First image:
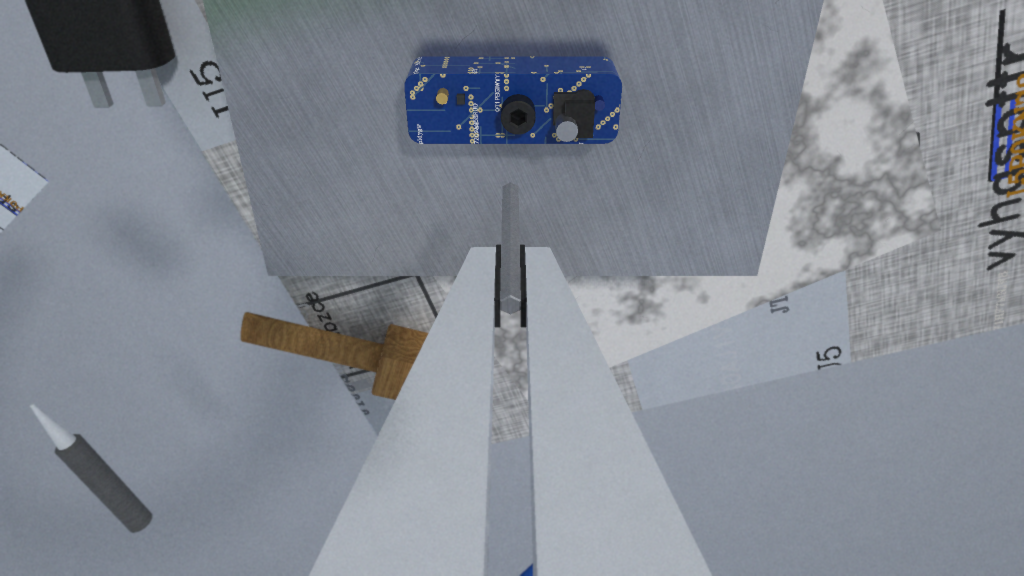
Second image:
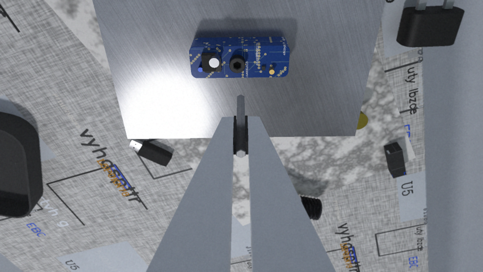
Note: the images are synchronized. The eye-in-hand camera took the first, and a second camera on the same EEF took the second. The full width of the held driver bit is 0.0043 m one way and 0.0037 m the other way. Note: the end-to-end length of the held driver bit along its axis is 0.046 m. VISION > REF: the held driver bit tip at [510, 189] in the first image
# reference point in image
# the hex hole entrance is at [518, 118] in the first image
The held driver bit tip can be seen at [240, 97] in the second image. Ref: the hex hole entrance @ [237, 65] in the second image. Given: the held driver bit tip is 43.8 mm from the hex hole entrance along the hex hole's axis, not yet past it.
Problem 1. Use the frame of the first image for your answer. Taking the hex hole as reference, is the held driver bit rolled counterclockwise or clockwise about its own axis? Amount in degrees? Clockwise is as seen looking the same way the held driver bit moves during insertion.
0°
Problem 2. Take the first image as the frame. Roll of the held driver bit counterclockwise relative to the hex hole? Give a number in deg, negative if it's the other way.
0
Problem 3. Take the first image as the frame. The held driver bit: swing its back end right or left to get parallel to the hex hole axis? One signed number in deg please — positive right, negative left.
0
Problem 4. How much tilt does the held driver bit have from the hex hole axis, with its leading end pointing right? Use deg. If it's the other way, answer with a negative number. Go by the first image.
0
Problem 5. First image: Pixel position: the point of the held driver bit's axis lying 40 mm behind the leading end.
[510, 286]
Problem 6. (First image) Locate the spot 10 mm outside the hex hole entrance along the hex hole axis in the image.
[518, 131]
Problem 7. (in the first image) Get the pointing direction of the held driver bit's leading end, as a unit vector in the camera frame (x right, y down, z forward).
[0.00, -0.56, 0.83]
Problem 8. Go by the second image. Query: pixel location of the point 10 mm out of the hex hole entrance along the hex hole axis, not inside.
[237, 72]
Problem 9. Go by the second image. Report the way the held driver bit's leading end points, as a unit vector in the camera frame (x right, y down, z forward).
[0.00, -0.56, 0.83]
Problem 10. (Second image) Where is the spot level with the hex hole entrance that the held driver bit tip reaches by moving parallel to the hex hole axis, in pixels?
[240, 64]
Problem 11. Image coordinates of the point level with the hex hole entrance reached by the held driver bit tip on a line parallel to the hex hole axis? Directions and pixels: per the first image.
[510, 121]
